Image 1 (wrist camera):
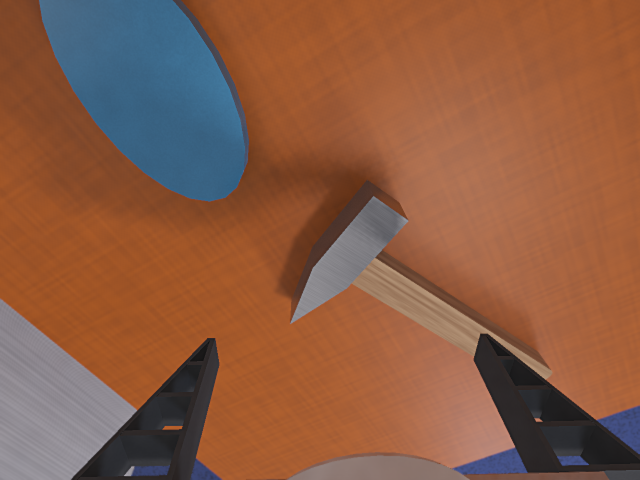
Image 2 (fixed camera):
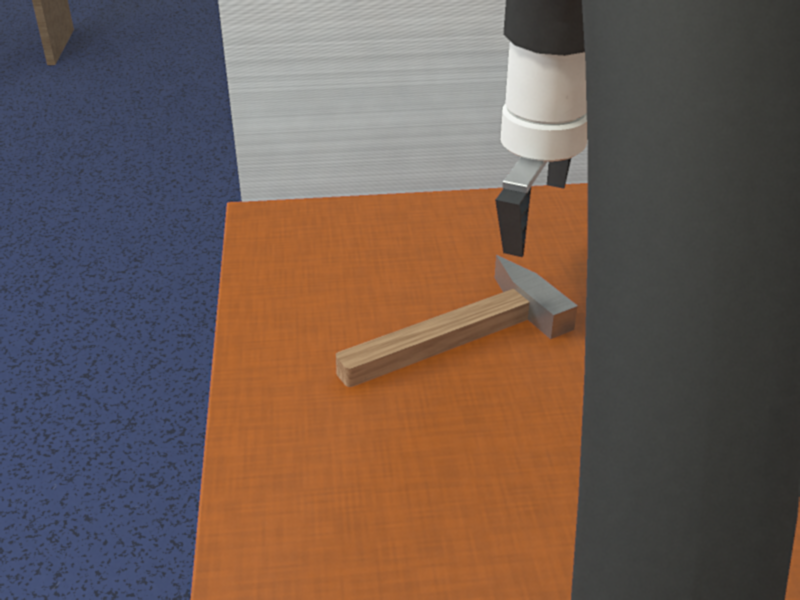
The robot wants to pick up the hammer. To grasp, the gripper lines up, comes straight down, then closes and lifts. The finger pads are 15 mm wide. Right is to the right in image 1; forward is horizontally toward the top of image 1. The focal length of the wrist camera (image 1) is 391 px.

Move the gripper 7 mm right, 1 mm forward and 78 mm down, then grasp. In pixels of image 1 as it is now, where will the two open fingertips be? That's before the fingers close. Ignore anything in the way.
[256, 252] and [438, 251]

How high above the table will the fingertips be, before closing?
5 mm

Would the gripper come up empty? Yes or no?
No

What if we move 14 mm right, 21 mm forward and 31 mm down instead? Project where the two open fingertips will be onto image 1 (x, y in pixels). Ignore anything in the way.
[256, 266] and [490, 264]

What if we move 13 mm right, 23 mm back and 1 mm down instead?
[254, 387] and [494, 382]
